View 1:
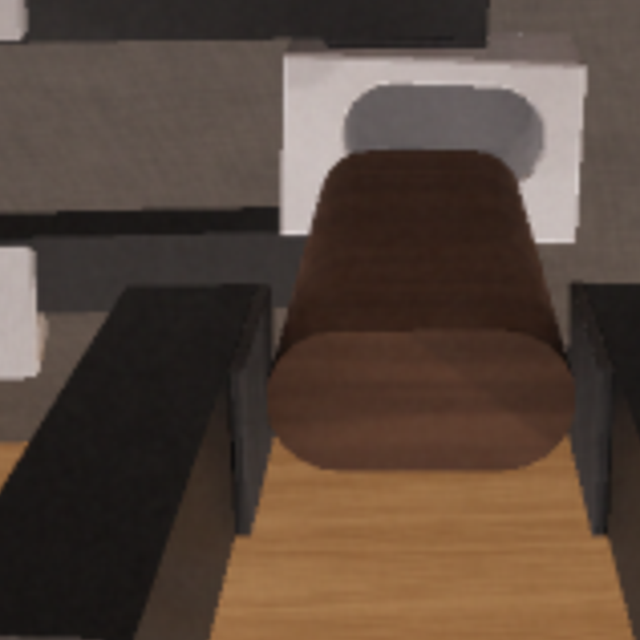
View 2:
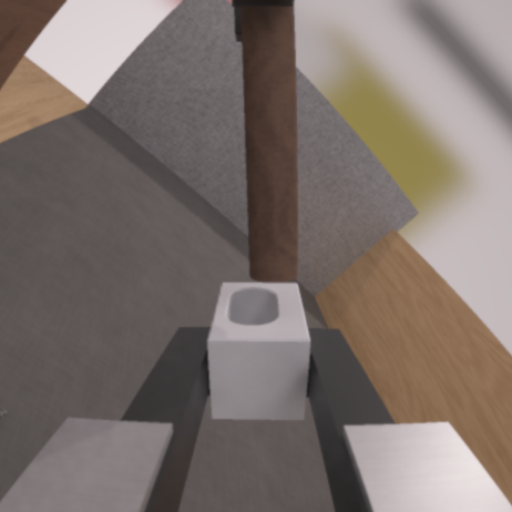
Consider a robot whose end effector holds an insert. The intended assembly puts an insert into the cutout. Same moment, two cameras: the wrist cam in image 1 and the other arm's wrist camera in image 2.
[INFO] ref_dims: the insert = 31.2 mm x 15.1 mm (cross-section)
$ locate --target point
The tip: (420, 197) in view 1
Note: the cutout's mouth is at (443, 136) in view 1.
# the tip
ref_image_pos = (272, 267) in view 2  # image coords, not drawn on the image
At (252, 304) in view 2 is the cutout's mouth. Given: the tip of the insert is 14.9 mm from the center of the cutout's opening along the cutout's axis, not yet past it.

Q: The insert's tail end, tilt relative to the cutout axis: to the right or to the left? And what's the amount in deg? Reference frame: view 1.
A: 0°

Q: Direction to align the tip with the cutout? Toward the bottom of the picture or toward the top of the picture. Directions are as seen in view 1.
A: Up

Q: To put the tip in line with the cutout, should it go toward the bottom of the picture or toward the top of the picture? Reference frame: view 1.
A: Up

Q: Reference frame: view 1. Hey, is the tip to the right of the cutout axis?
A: No

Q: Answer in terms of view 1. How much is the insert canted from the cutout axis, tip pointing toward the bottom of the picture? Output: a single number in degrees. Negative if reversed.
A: 2

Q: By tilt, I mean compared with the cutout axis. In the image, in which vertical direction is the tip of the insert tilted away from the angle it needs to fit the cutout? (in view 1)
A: Down

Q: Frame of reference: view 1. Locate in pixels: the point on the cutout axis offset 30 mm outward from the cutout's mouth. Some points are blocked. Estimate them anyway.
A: (445, 182)

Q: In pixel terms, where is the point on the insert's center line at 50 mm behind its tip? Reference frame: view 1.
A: (420, 289)

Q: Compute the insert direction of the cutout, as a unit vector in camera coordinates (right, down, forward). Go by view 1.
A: [0.01, -0.33, 0.94]

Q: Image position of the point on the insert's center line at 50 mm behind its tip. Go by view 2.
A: (269, 113)

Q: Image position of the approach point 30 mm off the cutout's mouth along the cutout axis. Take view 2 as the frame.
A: (252, 220)

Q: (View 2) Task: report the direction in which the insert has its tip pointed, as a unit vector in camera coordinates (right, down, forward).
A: [0.03, 0.89, 0.45]

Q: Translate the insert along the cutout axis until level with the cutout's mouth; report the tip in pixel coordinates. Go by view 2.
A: (271, 308)

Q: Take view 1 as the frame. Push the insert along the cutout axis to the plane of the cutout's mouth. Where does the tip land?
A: (420, 174)

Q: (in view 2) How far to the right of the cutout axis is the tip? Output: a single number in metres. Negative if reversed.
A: 0.007

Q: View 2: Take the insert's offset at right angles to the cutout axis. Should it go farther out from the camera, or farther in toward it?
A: Farther out from the camera, 3 mm.
